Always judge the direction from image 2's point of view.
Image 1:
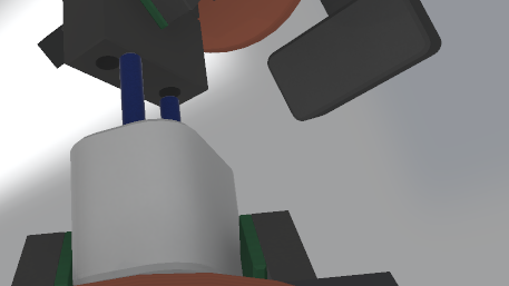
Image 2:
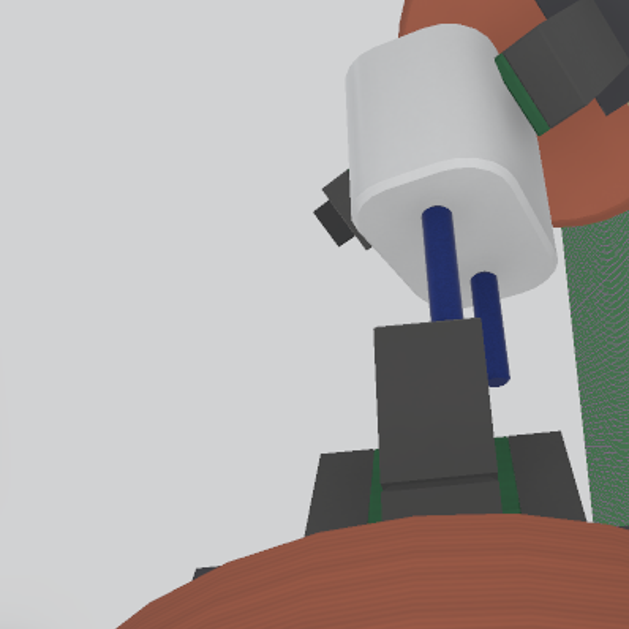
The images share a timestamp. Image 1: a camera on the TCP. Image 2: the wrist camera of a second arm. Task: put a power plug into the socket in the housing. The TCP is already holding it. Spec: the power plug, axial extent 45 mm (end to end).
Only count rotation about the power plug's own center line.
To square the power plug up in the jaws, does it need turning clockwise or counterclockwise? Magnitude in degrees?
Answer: counterclockwise, 21°
